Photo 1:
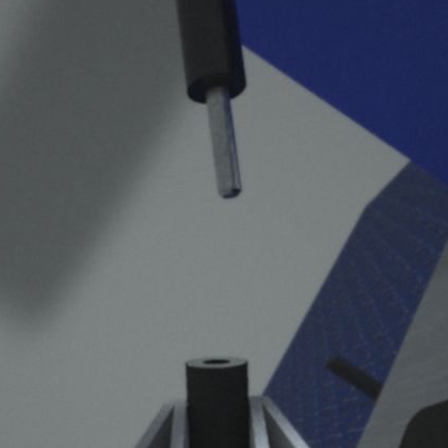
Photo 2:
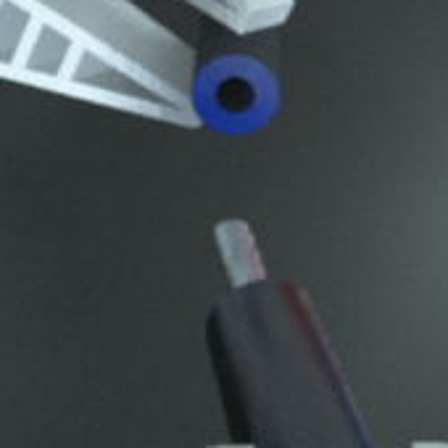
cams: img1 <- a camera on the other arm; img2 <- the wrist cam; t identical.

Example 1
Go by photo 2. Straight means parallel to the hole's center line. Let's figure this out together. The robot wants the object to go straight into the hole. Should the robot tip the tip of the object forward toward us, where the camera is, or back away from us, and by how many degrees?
Forward toward us, 2 degrees.

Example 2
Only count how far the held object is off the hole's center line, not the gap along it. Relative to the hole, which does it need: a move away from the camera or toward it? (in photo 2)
toward

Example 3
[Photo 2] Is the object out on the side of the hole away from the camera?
Yes

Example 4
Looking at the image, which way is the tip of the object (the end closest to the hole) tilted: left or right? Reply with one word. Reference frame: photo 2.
left

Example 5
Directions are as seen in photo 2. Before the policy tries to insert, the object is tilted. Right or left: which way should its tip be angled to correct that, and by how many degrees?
Right, 10 degrees

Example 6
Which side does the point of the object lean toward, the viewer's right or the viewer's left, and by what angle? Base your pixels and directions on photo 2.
The viewer's left, 10°
